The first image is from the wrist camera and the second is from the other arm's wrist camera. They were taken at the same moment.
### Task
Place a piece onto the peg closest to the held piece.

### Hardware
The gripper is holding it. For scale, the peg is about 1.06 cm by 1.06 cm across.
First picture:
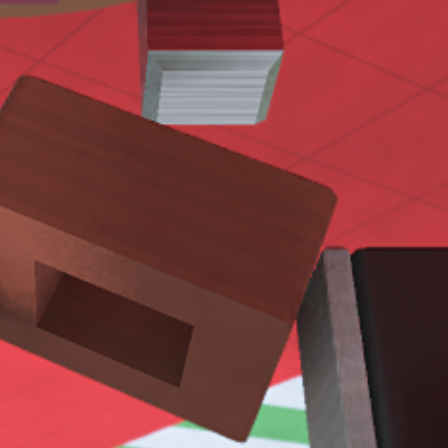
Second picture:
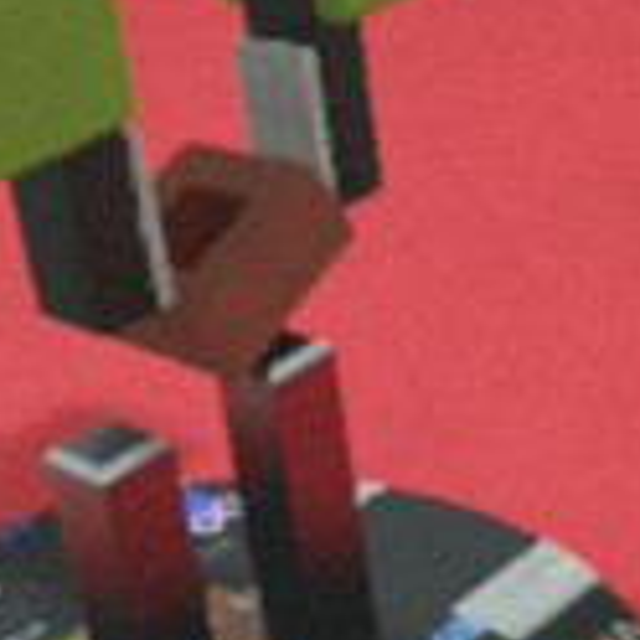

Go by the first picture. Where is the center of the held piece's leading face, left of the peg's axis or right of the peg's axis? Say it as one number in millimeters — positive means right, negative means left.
-4.3

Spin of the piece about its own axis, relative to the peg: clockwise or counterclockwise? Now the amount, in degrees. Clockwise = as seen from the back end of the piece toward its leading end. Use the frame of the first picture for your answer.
0 degrees

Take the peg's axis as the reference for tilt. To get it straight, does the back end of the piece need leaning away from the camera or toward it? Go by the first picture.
Away from the camera

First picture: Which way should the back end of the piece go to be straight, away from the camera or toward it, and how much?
Away from the camera, 5 degrees.

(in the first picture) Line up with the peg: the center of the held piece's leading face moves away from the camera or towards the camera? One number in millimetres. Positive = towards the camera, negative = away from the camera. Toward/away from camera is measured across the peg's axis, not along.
-0.5

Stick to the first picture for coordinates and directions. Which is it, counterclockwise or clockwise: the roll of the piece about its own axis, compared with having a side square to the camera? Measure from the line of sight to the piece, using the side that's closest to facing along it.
Counterclockwise
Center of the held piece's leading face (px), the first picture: (162, 209)
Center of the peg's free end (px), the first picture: (210, 98)
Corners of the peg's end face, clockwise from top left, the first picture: (162, 71), (268, 71), (254, 124), (156, 124)
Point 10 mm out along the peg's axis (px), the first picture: (218, 210)
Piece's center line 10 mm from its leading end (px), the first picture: (112, 321)
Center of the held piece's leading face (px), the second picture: (232, 287)
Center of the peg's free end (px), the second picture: (271, 345)
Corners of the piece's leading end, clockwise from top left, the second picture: (227, 198), (361, 232), (238, 386), (108, 340)
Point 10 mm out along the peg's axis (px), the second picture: (258, 271)
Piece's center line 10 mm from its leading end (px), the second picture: (191, 229)
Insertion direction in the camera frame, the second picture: [0.14, 0.87, 0.46]
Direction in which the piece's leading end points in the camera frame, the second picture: [0.44, 0.64, 0.63]
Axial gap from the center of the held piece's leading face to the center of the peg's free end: 9.9 mm
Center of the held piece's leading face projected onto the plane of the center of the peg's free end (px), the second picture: (245, 360)
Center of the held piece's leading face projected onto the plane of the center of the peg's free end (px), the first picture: (157, 98)

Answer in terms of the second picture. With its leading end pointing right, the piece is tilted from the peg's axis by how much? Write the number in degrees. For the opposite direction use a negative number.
20

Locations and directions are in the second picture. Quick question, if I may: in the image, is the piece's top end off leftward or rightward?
It is off 20° leftward.

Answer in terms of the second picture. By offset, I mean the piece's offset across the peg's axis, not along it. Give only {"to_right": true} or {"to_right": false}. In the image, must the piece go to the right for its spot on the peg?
{"to_right": true}

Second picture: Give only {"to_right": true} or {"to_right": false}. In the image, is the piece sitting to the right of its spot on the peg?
{"to_right": false}
